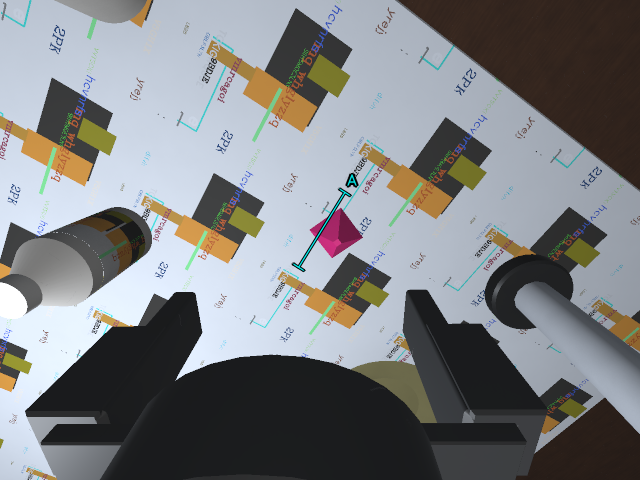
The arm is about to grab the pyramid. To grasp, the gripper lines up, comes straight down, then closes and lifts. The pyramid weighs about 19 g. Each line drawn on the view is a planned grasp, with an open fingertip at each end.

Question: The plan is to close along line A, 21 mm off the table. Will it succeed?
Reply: No.

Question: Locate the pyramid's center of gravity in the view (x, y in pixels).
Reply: (336, 236)
